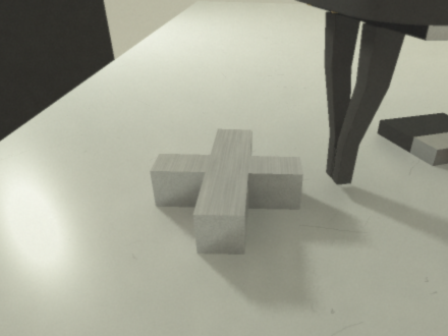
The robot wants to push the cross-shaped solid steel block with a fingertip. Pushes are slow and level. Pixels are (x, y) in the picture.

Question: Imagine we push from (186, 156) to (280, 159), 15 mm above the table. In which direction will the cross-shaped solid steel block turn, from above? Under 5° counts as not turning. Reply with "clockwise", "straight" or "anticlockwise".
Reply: clockwise
